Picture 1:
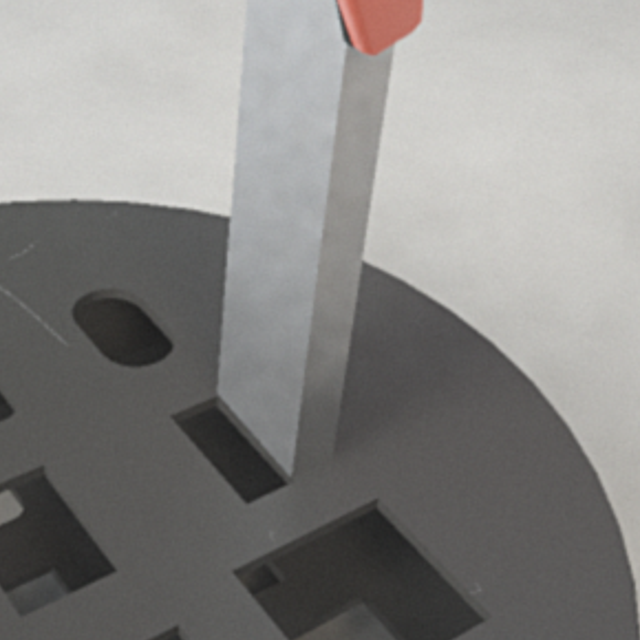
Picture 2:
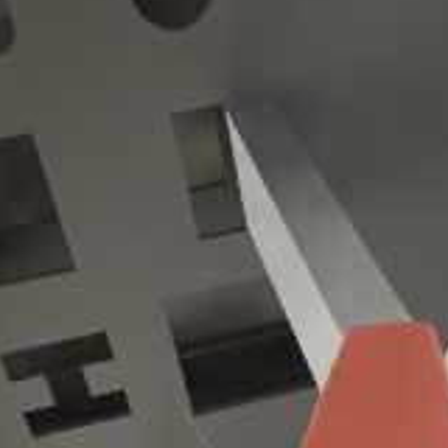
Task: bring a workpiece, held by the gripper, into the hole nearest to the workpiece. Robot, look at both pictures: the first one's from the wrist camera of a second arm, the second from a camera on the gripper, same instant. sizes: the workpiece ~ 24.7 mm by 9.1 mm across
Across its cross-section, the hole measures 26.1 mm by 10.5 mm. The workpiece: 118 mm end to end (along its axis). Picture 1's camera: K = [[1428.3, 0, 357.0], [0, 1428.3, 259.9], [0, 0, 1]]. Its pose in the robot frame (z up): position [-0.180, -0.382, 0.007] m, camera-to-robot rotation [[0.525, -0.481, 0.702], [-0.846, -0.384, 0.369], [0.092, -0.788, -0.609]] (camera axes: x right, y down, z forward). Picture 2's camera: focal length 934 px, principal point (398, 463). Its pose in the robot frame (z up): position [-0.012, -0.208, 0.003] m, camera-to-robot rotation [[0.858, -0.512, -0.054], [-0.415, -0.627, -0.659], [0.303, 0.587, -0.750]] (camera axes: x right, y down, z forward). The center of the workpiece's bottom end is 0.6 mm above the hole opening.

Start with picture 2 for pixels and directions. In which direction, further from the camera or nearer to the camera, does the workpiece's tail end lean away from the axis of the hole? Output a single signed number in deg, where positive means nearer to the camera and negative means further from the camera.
-2
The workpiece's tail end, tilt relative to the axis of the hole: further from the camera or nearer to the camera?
Further
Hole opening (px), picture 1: (231, 448)
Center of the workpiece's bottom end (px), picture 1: (273, 425)
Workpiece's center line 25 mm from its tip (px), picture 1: (284, 325)
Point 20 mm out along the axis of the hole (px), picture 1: (235, 367)
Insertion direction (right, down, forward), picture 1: [-0.09, 0.79, 0.61]
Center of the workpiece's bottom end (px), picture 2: (259, 165)
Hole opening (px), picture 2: (211, 174)
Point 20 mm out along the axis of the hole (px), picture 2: (228, 213)
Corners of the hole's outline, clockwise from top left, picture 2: (170, 113), (225, 103), (249, 230), (199, 240)
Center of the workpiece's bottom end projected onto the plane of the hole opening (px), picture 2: (258, 163)
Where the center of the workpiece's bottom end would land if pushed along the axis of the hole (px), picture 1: (273, 427)
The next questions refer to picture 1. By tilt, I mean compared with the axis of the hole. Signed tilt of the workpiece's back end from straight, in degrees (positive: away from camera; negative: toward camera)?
-2°
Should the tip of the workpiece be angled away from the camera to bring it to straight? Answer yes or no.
no
